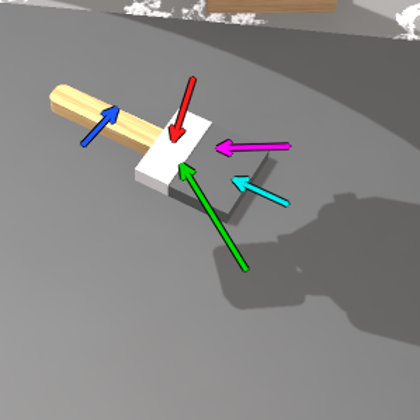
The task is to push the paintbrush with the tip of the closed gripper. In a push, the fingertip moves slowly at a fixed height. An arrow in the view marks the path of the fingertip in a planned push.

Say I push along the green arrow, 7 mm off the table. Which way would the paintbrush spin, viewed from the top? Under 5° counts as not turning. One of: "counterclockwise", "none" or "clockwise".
counterclockwise
